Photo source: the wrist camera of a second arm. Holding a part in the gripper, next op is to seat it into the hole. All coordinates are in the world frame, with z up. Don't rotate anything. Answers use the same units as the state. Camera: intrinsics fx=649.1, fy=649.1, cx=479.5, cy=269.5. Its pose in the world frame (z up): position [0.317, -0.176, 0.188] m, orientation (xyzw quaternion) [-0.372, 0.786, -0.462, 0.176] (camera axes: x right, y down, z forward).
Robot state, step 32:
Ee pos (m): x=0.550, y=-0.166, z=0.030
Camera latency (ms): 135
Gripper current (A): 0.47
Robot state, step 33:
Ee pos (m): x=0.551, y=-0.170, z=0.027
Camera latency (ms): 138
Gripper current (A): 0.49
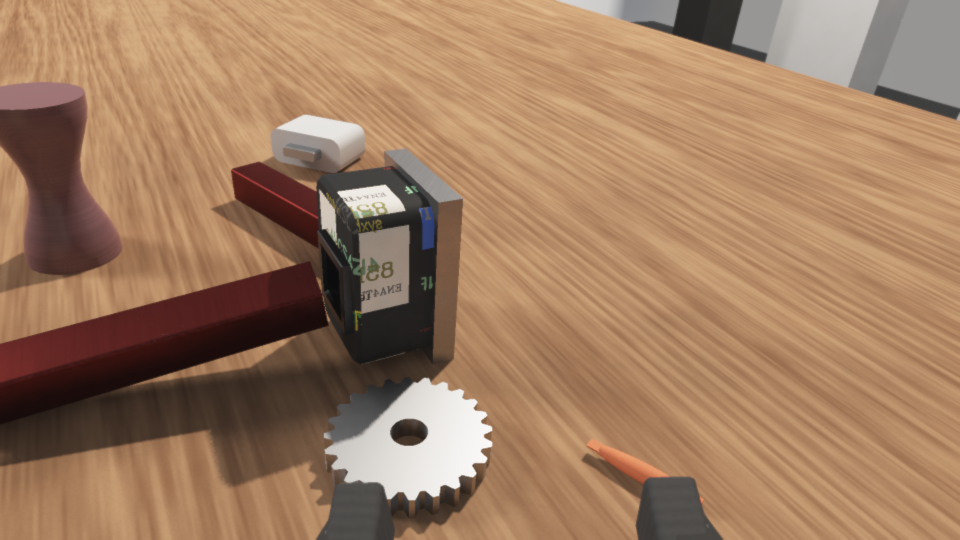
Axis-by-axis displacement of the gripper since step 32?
x=0.001, y=-0.004, z=-0.003
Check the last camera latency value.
138 ms
